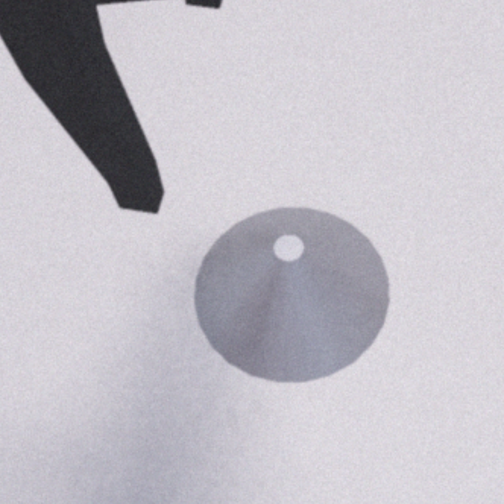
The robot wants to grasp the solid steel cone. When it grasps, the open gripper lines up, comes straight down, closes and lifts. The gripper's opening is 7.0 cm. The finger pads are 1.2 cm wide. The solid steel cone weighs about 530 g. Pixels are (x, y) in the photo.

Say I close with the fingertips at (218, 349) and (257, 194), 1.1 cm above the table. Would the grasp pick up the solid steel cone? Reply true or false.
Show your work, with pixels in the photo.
Way in: clear.
The fingers overlap it by 1.4 cm from their tips.
They meet a corner or a slope.
That's too steep for friction to hold.
Answer: false
